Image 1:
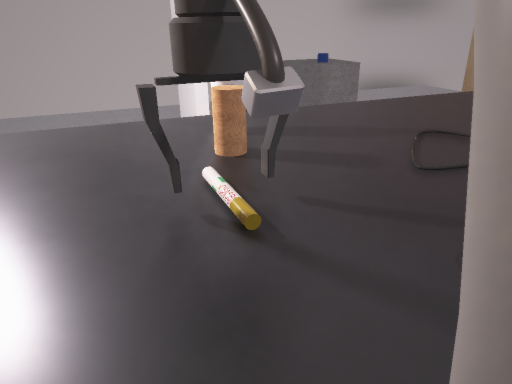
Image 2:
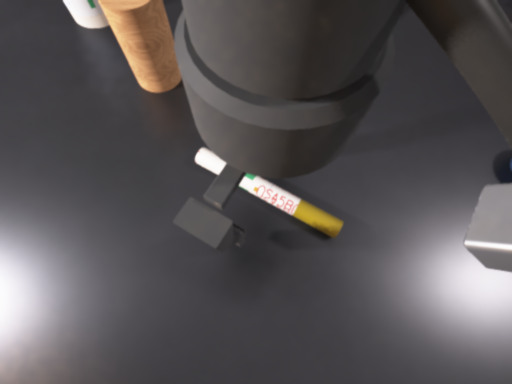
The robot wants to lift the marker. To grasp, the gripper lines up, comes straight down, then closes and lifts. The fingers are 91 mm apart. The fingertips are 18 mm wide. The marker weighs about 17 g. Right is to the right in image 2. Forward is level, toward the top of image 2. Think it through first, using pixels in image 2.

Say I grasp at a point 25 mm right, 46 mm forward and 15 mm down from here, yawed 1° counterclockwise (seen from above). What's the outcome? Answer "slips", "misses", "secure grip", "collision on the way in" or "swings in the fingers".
Open fingertips: [266, 187] and [311, 113]
Their height above the table: 7 mm
Way in: a finger hits the marker at [256, 182].
Answer: collision on the way in
